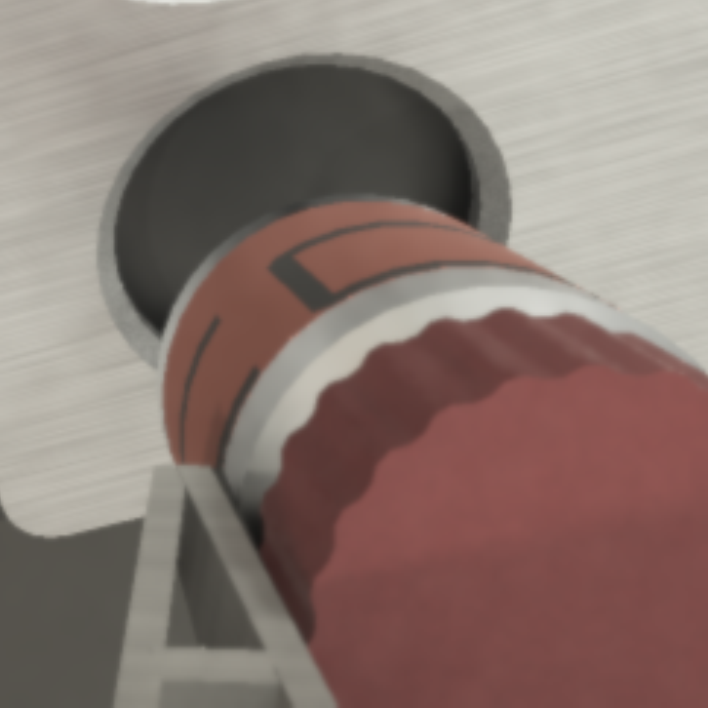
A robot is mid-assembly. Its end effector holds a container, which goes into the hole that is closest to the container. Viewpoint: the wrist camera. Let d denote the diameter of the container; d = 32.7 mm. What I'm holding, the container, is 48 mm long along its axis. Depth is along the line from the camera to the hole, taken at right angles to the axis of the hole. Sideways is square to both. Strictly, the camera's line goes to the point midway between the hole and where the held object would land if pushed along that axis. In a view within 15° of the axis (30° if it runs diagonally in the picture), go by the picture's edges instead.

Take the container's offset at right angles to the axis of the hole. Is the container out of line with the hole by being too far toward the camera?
No
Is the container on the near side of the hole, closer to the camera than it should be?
No
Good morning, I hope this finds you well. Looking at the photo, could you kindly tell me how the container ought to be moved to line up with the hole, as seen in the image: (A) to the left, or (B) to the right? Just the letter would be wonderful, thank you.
B
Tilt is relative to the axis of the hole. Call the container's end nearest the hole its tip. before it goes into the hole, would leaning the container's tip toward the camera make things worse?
no
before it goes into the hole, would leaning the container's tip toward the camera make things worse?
no
